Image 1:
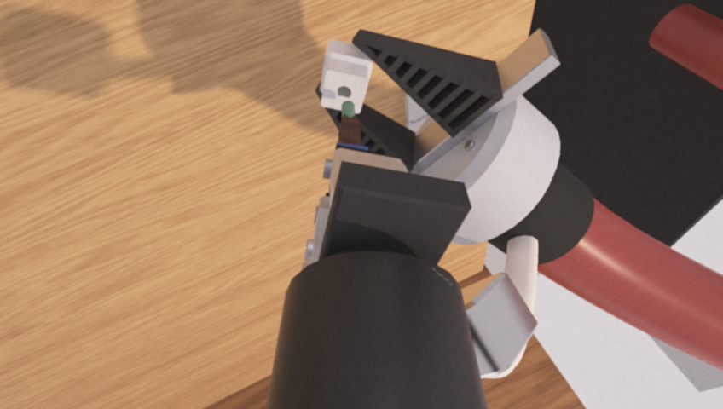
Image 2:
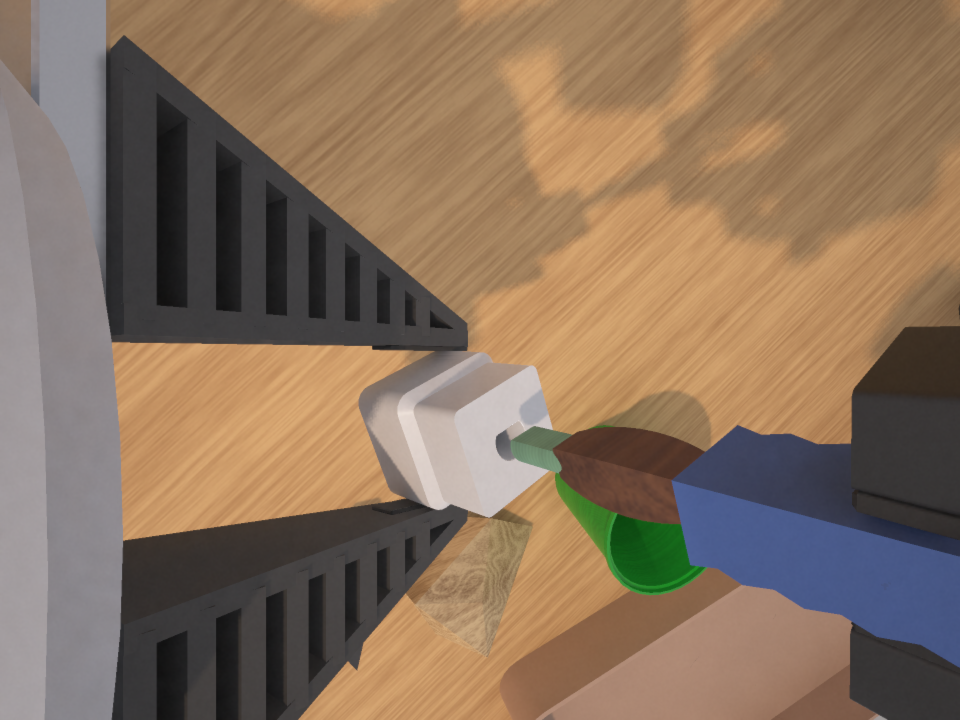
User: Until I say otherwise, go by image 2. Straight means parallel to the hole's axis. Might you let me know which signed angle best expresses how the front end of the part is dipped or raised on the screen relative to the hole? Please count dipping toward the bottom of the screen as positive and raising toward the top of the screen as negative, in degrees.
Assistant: -2°
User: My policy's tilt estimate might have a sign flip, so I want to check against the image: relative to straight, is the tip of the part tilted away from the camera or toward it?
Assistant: The tip is tilted away from the camera.
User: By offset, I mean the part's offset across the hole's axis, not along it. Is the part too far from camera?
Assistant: No
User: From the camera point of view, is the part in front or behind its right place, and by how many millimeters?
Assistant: In front, 2.9 mm
